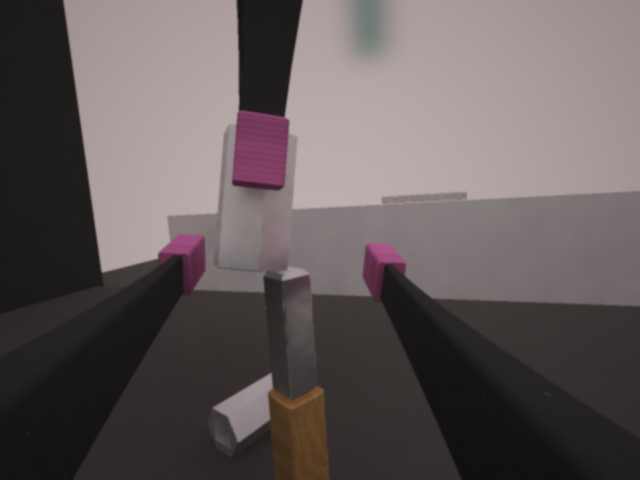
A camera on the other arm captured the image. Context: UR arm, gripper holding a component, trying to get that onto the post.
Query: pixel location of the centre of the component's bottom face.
(249, 267)
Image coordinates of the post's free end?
(285, 270)
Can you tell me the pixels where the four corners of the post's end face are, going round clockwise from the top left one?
(265, 271), (289, 266), (306, 269), (282, 274)
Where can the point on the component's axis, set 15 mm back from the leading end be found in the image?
(253, 224)
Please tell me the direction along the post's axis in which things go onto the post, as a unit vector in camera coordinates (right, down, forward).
[0.07, 0.99, 0.12]
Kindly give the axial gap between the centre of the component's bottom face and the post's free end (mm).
3.1
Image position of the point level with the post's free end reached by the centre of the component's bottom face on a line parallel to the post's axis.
(250, 276)
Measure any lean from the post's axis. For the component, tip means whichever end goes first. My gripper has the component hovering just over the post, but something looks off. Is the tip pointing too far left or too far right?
Too far left.
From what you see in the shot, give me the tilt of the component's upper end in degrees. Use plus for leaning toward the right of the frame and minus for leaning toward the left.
9°
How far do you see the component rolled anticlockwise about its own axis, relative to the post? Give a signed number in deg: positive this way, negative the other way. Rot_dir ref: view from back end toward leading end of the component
-18
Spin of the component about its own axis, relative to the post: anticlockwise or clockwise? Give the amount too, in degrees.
18° clockwise
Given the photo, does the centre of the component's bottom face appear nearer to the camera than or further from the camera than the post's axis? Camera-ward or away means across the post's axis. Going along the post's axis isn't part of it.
nearer
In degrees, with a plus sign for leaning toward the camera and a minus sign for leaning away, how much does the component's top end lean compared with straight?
-6°
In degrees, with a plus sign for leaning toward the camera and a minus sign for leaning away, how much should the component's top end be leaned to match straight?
+6°
